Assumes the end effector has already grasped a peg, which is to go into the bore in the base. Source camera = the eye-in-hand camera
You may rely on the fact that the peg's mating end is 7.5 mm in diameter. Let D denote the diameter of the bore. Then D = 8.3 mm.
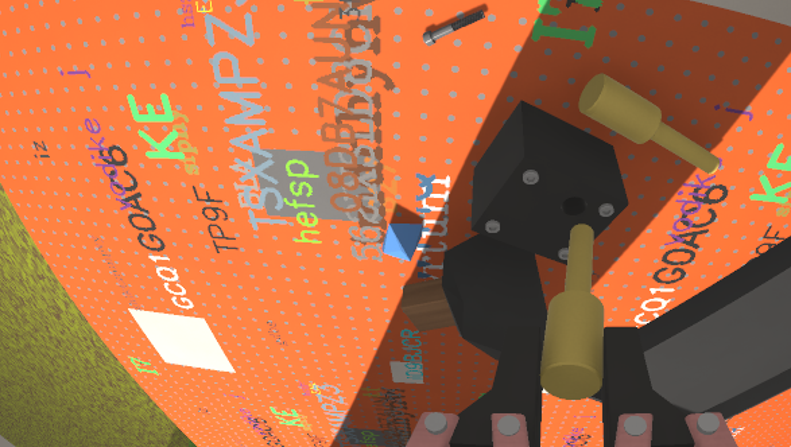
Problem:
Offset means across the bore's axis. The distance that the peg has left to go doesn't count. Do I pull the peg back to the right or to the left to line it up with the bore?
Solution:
left

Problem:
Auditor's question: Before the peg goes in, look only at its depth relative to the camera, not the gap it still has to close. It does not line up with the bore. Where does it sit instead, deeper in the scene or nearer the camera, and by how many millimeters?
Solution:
Deeper in the scene, 4.1 mm

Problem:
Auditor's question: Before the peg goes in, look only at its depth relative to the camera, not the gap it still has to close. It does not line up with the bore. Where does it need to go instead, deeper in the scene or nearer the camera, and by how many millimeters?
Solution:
Nearer the camera, 4.1 mm

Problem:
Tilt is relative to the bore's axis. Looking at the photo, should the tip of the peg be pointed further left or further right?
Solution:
It should be pointed further left.

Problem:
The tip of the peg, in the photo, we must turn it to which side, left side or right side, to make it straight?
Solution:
left

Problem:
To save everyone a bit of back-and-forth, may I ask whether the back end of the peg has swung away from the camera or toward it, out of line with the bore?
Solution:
Toward

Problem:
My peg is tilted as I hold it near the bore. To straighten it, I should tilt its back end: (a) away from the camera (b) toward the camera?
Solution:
a

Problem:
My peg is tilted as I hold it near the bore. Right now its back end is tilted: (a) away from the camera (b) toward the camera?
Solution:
b
